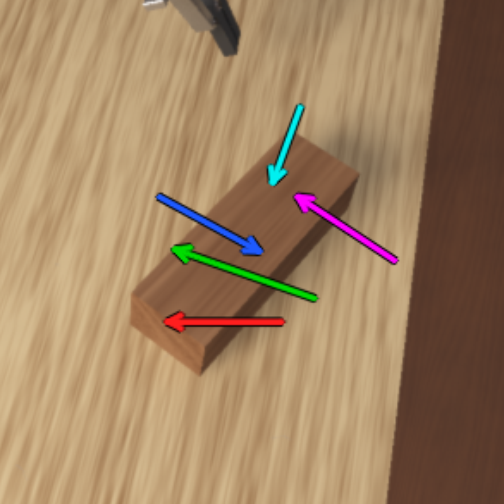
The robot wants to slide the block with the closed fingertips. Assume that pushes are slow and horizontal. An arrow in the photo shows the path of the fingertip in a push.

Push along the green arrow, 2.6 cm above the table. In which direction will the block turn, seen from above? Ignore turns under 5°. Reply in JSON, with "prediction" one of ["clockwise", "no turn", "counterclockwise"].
{"prediction": "clockwise"}
